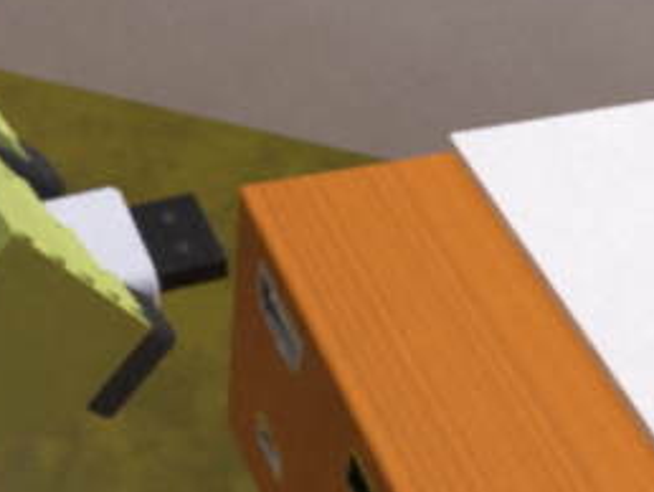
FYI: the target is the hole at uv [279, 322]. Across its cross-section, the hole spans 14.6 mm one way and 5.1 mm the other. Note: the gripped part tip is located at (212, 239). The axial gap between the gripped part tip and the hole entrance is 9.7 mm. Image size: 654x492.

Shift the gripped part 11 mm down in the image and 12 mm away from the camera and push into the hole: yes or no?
No. Tilt the gripped part's tail end 3° up in the image and 3° towards the camera, pivoting on its tip. Roll it 3° clockwise, as seen from its tail end. Then make that move, and guide it straight in.
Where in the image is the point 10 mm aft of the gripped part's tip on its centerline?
(130, 258)
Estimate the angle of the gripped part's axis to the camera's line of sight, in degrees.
78
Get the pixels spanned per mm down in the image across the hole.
8.0
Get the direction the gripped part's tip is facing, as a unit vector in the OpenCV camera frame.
[0.97, -0.22, 0.10]
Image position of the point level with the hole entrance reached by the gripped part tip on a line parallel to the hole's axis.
(290, 226)
